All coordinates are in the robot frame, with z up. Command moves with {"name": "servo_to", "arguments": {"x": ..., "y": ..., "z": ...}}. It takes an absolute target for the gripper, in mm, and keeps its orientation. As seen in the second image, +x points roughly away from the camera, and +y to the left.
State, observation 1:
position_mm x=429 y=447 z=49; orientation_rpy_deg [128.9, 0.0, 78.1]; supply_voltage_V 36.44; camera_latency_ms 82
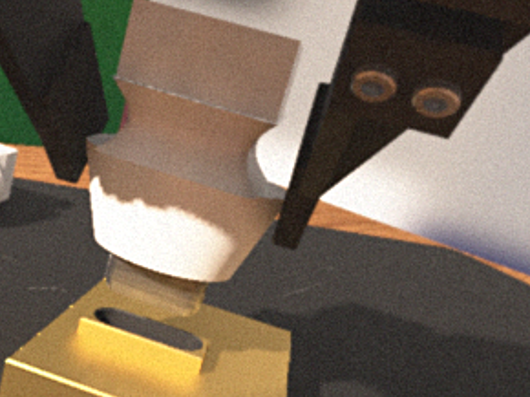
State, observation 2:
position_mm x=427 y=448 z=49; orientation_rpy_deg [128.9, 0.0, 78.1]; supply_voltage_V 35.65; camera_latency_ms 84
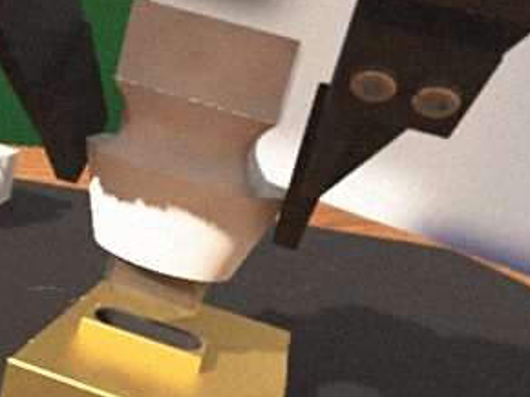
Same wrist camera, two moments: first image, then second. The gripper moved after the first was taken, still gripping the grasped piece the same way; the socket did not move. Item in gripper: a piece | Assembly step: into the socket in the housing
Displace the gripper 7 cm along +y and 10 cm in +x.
{"name": "servo_to", "arguments": {"x": 527, "y": 518, "z": 49}}
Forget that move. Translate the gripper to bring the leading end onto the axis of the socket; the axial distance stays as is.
{"name": "servo_to", "arguments": {"x": 433, "y": 446, "z": 49}}
